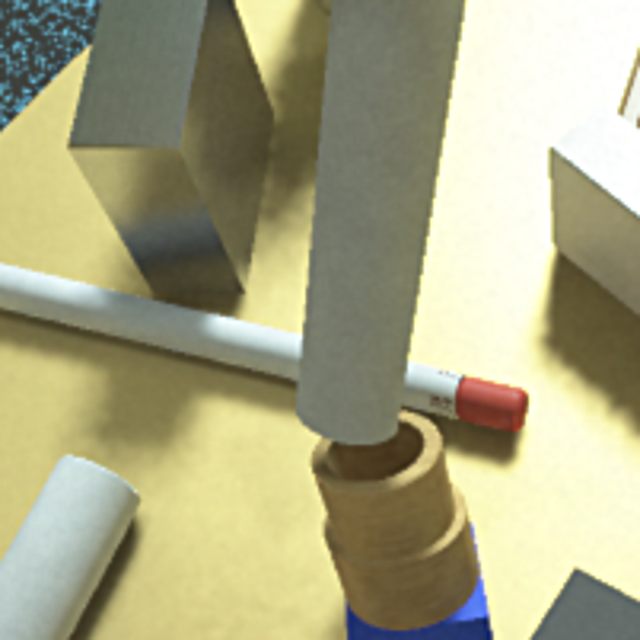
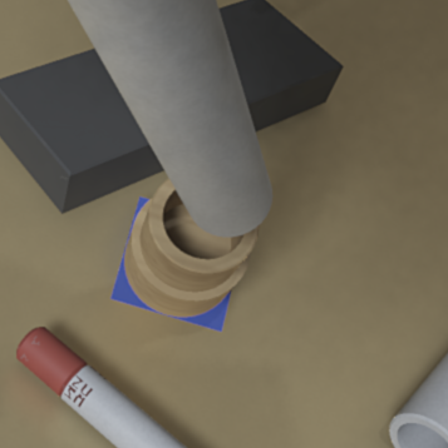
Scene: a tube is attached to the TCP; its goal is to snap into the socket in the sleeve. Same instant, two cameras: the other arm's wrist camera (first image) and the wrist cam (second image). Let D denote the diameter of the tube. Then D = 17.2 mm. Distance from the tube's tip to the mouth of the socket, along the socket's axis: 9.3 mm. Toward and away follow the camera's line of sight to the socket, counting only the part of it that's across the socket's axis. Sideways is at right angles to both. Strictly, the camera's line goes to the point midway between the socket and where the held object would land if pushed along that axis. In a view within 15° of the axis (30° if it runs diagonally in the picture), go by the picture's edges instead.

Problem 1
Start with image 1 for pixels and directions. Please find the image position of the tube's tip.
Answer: (347, 416)
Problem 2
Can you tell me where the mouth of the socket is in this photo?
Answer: (375, 449)
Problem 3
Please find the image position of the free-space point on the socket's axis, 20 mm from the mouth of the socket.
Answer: (347, 350)
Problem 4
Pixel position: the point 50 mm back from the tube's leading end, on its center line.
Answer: (387, 99)
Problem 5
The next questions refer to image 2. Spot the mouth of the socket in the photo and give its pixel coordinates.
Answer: (204, 219)
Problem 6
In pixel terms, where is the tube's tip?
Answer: (229, 197)
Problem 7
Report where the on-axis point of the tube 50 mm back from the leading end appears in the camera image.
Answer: (177, 75)
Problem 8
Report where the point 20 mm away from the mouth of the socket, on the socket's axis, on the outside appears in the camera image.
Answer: (224, 184)
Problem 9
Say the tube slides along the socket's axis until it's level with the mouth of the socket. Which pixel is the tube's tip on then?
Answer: (219, 212)
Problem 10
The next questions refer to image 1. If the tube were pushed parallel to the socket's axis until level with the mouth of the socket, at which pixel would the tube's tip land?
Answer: (360, 460)
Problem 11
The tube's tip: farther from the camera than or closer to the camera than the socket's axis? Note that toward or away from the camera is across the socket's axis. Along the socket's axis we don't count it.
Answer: closer
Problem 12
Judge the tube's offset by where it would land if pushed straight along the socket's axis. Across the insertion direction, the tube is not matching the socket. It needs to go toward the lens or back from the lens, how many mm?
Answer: Back from the lens, 2.1 mm.
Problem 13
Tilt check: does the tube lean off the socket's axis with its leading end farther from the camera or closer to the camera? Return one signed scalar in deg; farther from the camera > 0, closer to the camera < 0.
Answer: -2
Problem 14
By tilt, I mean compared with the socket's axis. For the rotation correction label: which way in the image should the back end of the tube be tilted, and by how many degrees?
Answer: Left, 21°
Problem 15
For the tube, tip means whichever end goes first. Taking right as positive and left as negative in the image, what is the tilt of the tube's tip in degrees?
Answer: -21°
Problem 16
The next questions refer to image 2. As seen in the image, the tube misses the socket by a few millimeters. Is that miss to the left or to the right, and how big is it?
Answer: To the right, 2.1 mm
